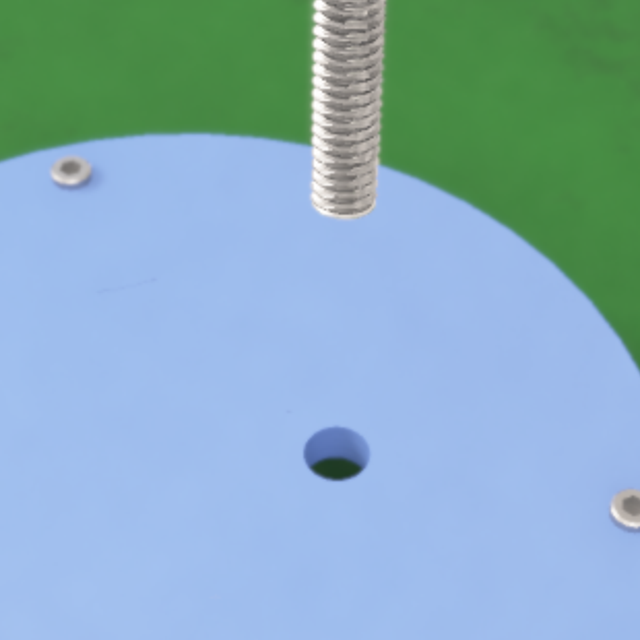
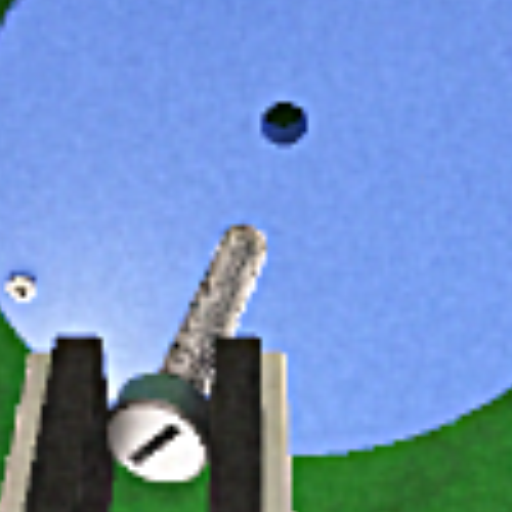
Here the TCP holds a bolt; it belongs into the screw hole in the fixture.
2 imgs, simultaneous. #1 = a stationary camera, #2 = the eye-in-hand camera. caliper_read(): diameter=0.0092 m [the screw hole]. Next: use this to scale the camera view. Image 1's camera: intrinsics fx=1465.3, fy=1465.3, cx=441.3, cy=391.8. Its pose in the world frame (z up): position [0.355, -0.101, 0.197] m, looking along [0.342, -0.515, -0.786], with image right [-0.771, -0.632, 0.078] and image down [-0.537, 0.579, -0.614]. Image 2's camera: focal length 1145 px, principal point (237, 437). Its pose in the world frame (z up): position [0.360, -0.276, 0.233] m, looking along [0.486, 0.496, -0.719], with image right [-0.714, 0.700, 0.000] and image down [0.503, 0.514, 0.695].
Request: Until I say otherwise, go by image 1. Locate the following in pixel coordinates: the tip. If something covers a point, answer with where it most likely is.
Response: (343, 204)
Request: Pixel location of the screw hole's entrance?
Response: (336, 453)
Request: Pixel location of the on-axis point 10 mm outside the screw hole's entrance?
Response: (338, 409)
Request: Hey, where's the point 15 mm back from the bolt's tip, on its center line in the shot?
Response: (347, 89)
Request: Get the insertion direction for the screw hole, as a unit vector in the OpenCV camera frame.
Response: [-0.08, 0.61, 0.79]
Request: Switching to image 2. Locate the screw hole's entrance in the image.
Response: (284, 124)
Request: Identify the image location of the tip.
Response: (245, 242)
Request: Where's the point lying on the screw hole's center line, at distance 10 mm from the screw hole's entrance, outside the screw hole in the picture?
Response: (285, 151)
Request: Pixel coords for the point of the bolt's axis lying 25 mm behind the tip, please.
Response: (205, 330)
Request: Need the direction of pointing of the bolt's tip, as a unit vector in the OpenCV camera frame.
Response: [0.25, -0.66, 0.71]
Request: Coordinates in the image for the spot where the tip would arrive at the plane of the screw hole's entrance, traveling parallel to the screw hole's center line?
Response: (244, 122)
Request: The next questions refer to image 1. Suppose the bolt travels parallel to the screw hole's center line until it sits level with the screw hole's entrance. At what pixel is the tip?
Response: (336, 409)
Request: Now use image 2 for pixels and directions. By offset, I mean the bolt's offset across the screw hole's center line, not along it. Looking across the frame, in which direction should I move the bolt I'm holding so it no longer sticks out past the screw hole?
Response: To the right.
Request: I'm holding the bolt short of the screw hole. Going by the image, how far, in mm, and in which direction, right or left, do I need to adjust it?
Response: 8 mm, right
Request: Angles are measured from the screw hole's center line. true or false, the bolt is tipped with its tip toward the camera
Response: false
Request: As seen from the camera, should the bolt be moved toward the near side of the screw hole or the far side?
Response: far
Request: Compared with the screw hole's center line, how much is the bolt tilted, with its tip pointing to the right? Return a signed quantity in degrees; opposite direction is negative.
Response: 14
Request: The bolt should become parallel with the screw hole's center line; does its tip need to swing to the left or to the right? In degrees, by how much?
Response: 14° left
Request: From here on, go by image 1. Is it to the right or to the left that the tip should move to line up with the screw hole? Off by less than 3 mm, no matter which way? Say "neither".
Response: neither
